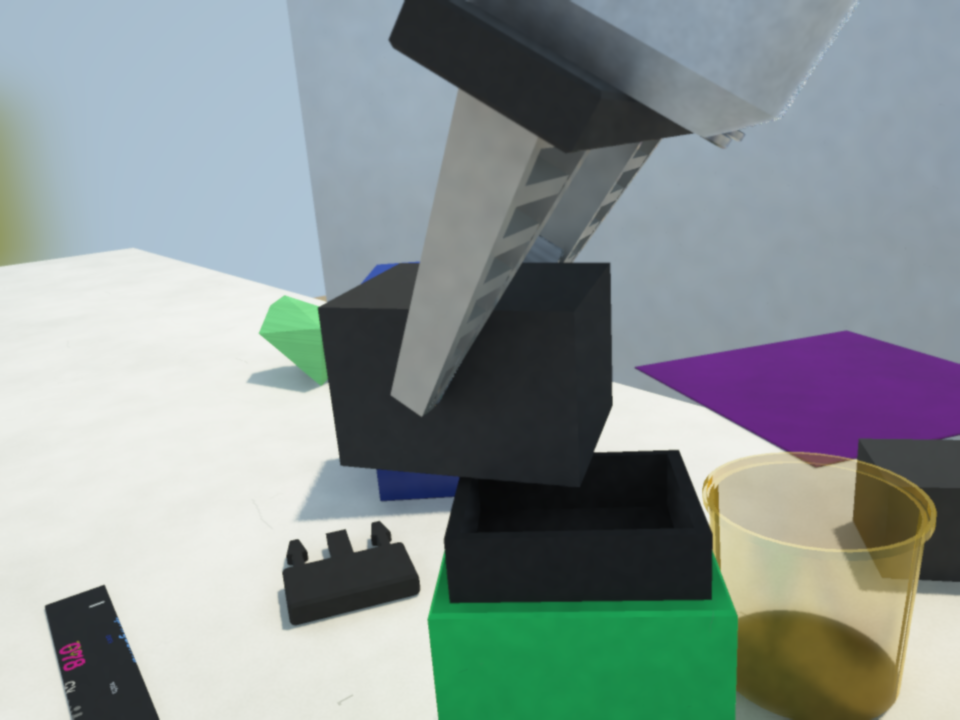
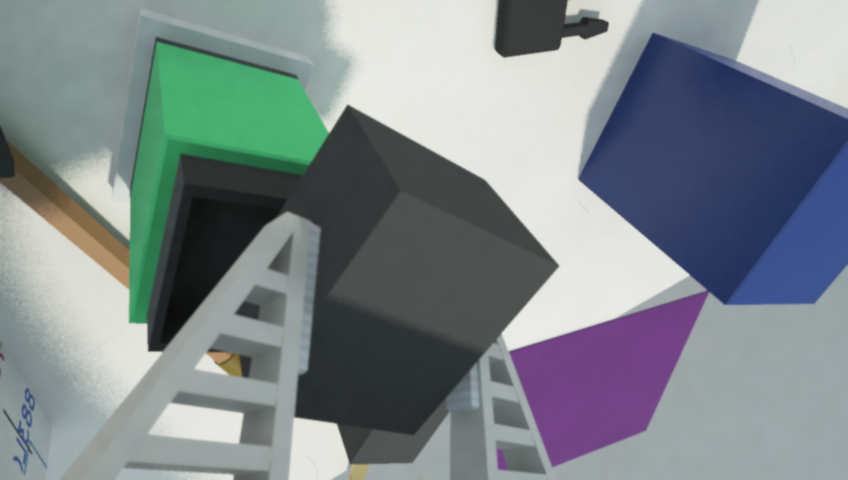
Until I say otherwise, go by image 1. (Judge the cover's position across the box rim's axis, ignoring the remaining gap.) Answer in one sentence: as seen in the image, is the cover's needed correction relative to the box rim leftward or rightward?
Its needed correction is rightward.
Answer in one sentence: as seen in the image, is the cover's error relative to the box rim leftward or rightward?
Its error is leftward.
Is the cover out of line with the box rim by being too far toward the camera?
No
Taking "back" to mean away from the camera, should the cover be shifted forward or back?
forward
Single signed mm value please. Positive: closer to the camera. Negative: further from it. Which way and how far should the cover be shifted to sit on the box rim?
19
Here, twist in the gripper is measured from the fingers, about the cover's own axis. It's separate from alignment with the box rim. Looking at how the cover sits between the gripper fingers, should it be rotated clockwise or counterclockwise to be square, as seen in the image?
Clockwise
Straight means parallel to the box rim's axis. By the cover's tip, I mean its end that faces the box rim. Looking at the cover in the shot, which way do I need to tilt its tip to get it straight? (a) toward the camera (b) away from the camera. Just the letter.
a
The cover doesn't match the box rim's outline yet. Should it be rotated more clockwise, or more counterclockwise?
It should be rotated more counterclockwise.
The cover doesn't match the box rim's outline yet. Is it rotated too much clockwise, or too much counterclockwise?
It's rotated too much clockwise.
